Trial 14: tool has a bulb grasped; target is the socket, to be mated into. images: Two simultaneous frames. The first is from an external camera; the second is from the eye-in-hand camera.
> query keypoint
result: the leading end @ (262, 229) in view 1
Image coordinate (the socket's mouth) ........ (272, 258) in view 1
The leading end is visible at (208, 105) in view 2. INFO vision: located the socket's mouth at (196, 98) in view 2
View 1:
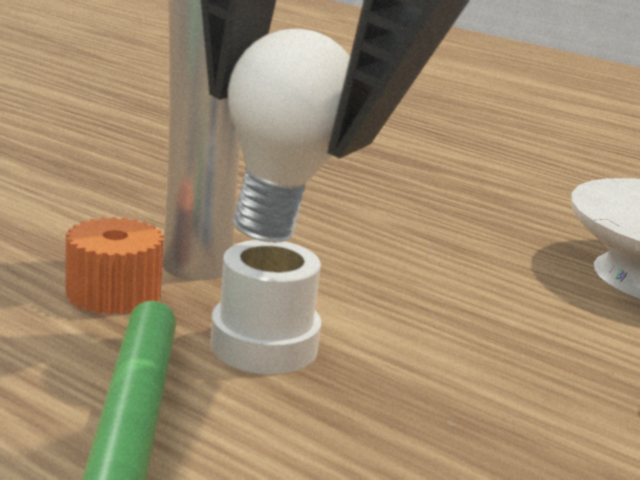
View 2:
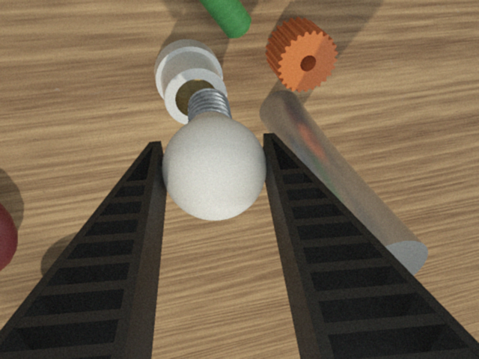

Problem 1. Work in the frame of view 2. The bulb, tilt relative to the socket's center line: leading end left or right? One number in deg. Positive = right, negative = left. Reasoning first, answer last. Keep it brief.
Leading end at (208, 105)
50 mm back along its center line: (217, 196)
If it were straight, that would be at (239, 186)
The difference has a component of 24.2 px left
At about 3.3 px/mm, that's 24.2 / 3.3 = 7.3 mm
Its back end leans asin(7.3 / 50) = 8° that way, so its leading end points right
So: +8

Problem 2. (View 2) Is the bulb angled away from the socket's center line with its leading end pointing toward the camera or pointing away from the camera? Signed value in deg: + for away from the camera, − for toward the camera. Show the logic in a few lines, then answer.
Leading end at (208, 105)
50 mm back along its center line: (217, 196)
If it were straight, that would be at (239, 186)
The difference has a component of 3.0 px away from the camera
At about 2.37 px/mm, that's 3.0 / 2.37 = 1.3 mm
Its back end leans asin(1.3 / 50) = 1° that way, so its leading end points toward the camera
So: -1

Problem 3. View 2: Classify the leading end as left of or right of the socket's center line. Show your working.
Leading end at (208, 105), socket at (196, 98)
Gap along the axis ≈ 7.7 mm
Pushed straight in, it lands at (205, 96)
Its miss has a component of 8.9 px right
Scale that way ≈ 2.41 px/mm
Offset = 8.9 / 2.41 = 3.7 mm
So: right
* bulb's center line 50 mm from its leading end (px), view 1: (308, 50)
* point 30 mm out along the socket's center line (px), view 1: (282, 153)
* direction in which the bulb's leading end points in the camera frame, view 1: [-0.25, 0.88, 0.41]
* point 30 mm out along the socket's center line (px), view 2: (210, 138)
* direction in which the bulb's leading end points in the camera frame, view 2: [-0.11, -0.70, 0.71]
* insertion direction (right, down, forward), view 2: [-0.24, -0.64, 0.73]
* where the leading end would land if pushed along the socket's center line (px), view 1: (260, 255)

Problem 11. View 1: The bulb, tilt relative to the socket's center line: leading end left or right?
left
